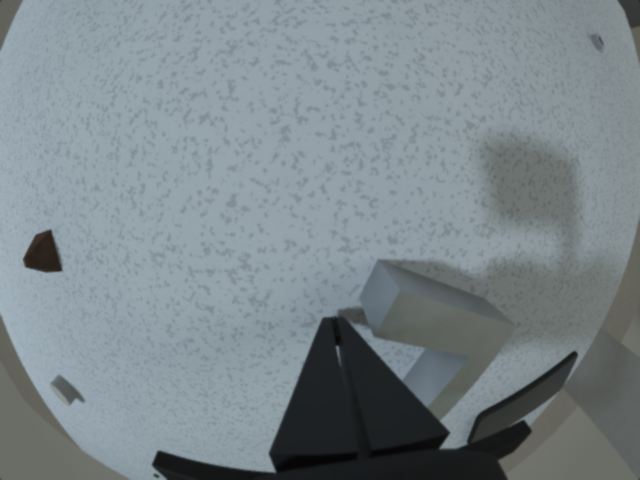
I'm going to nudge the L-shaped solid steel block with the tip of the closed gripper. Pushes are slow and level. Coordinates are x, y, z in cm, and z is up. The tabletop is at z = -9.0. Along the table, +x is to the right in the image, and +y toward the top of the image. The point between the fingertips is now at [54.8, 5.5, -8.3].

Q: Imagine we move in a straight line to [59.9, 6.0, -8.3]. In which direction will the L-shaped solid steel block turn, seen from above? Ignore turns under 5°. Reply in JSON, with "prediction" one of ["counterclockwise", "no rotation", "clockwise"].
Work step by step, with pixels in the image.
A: The push goes from [332, 320] to [432, 305].
In the image, it goes mostly right.
The center of mass is at [439, 353]. Projected to the push's height, it's at [432, 344].
The push's line passes above the center of mass.
Pushing right, above the center of mass, turns it clockwise.
Answer: {"prediction": "clockwise"}

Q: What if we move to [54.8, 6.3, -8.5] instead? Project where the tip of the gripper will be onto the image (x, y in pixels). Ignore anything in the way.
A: [332, 304]

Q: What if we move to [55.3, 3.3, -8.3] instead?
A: [341, 353]
